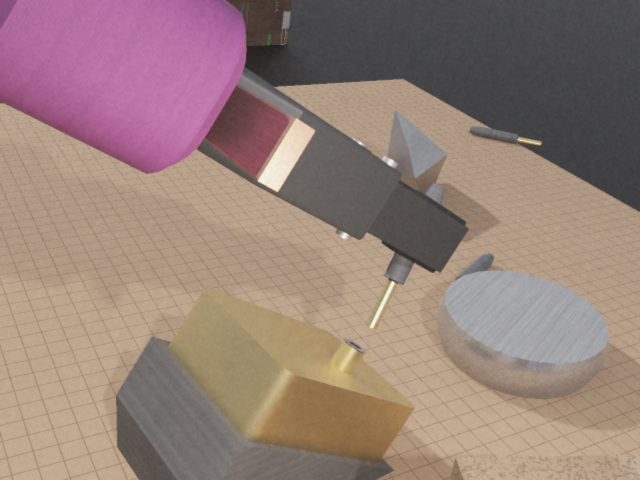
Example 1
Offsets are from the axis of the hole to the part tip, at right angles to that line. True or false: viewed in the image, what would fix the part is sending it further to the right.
False

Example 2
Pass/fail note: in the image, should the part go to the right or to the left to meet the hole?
To the left

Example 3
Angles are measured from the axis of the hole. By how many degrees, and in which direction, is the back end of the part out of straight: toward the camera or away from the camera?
8°, away from the camera

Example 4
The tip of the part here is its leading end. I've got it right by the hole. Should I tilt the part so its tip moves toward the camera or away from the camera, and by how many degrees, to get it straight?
Tip away from the camera, 8°

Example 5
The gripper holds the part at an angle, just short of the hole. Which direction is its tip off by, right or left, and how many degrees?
Right, 7 degrees

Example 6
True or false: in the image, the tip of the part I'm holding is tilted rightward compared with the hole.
True
